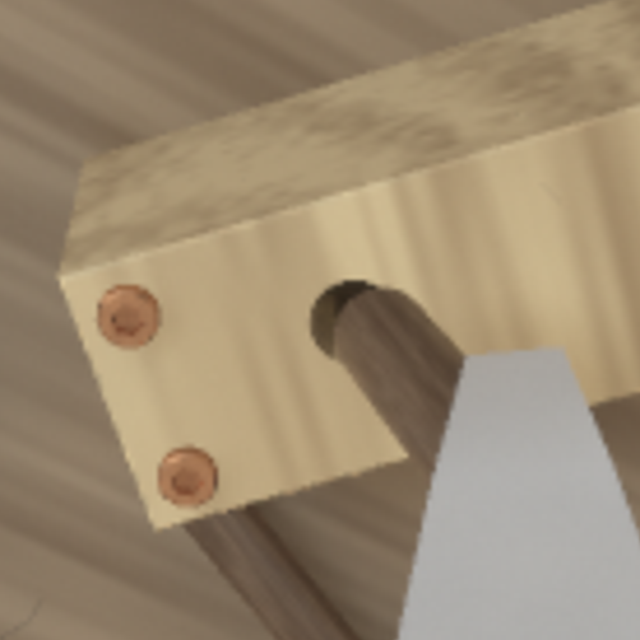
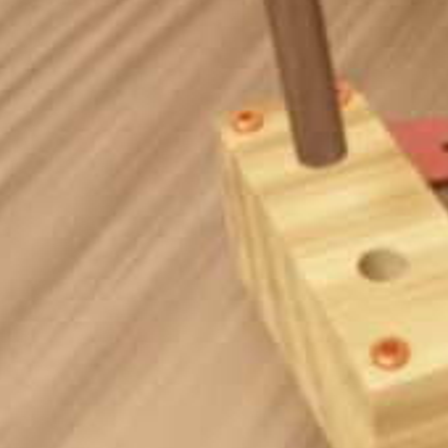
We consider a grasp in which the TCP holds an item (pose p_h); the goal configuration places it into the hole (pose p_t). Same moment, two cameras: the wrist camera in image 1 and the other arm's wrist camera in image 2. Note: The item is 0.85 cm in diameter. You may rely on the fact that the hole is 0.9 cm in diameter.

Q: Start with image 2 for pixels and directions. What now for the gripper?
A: Tilt the item's rear end 6 degrees right and 10 degrees towards the camera, pivoting on its tip. Shift the item 8.6 mm right and 0.6 mm towards the camera. Then guide it straight in.
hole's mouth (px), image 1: [354, 322]
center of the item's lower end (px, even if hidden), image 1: [379, 333]
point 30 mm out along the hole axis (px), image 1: [370, 453]
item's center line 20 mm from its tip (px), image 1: [439, 407]
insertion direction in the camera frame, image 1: [-0.05, -0.45, 0.89]
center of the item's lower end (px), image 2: [323, 157]
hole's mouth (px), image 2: [382, 264]
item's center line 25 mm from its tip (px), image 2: [294, 13]
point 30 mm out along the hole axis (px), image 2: [374, 123]
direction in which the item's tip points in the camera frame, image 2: [0.15, 0.85, 0.50]
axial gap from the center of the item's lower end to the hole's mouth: 23.5 mm
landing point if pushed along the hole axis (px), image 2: [332, 265]
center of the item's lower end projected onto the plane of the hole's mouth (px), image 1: [365, 240]

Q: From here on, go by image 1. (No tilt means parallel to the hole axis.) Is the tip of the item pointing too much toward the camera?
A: No

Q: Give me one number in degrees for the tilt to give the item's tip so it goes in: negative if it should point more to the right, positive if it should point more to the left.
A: -11°

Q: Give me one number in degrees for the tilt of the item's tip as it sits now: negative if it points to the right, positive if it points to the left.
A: +11°
